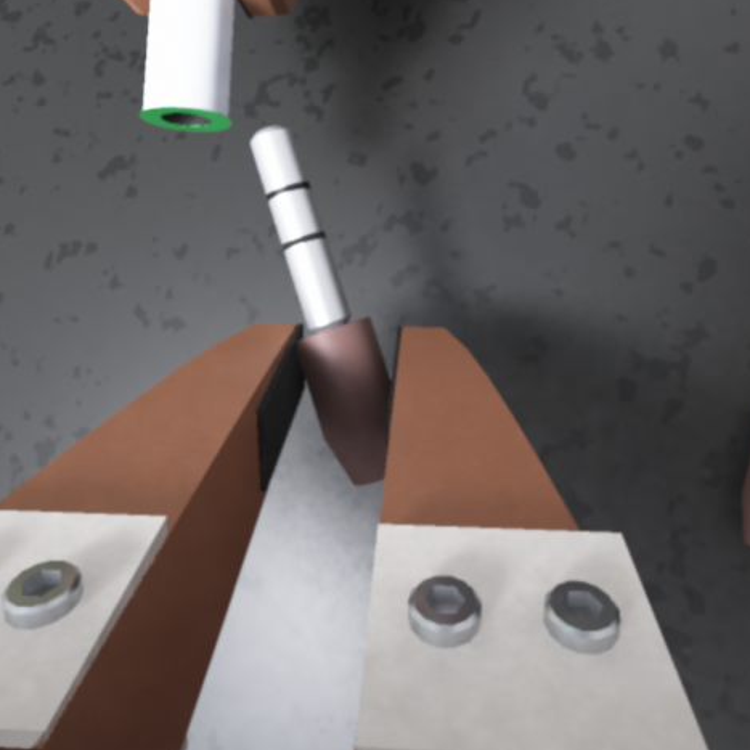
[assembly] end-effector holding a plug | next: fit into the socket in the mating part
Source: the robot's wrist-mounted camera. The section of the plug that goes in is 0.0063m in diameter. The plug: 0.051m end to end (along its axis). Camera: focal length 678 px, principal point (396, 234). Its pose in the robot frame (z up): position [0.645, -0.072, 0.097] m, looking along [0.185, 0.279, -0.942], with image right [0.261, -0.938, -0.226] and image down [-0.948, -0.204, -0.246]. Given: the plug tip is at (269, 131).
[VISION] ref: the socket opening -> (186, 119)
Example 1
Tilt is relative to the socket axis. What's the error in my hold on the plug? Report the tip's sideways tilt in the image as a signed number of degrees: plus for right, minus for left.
-19°

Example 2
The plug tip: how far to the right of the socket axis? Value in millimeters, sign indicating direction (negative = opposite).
11.8

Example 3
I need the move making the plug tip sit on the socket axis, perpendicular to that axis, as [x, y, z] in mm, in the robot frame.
[-2.9, 10.8, 4.0]

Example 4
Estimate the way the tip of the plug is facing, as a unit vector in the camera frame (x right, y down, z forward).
[-0.31, -0.94, 0.10]

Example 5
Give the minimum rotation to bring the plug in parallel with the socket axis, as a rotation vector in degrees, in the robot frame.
[1, 6, -19]

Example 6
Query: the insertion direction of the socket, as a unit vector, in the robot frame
[0.97, 0.21, 0.13]

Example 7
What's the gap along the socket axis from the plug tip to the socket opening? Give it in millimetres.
1.1 mm

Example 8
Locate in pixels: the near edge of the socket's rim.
(185, 112)

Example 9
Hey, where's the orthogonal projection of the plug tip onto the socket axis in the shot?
(185, 127)

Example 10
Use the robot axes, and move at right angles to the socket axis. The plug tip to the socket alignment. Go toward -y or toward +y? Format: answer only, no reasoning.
+y

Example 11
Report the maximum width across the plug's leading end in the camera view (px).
31 px

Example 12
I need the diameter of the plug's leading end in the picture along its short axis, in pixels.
9 px

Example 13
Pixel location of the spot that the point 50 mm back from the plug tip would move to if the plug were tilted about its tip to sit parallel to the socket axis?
(253, 486)

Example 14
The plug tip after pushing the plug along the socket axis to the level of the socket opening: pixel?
(270, 124)

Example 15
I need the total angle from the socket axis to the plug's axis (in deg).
20°
